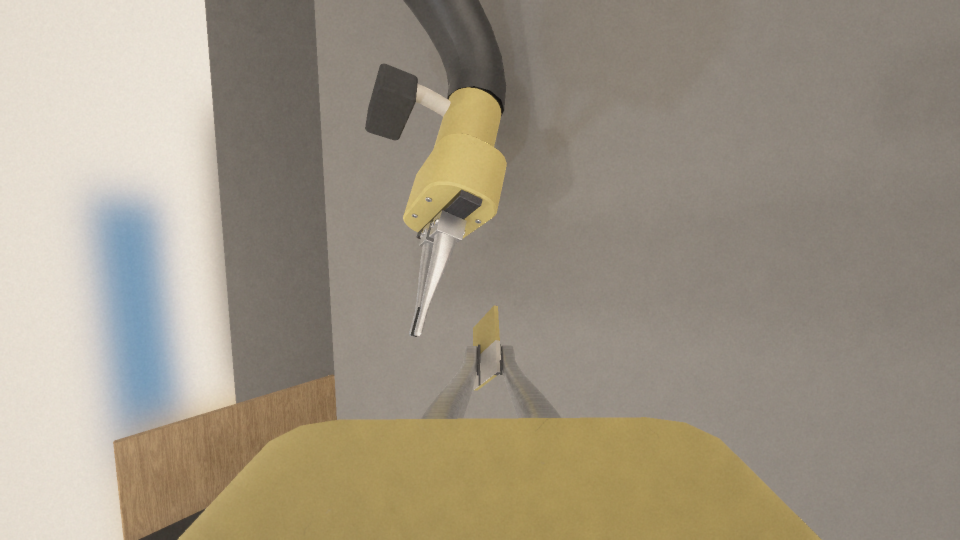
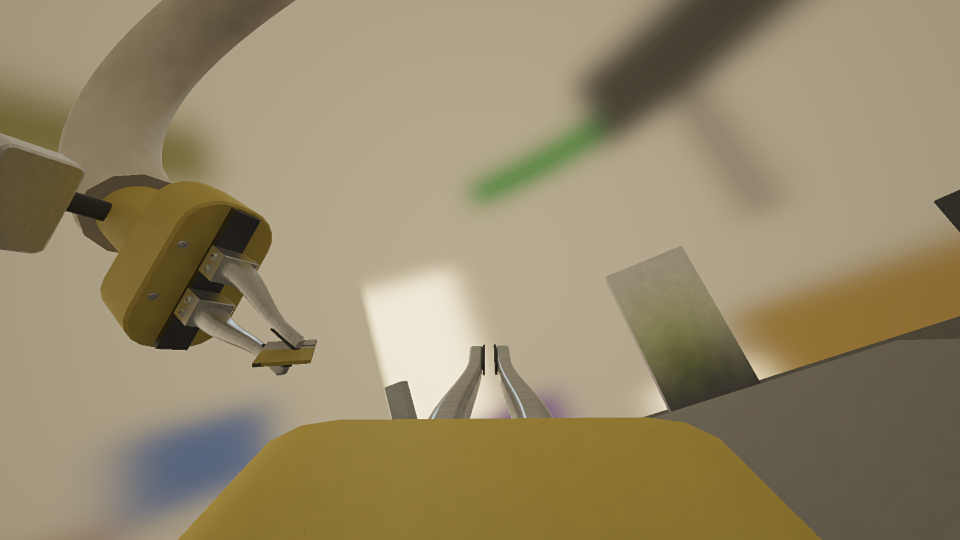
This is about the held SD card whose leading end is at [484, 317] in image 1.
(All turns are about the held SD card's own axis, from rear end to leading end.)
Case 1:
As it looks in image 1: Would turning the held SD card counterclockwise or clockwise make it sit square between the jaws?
Counterclockwise
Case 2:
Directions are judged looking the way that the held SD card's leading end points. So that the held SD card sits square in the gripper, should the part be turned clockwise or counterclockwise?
Counterclockwise
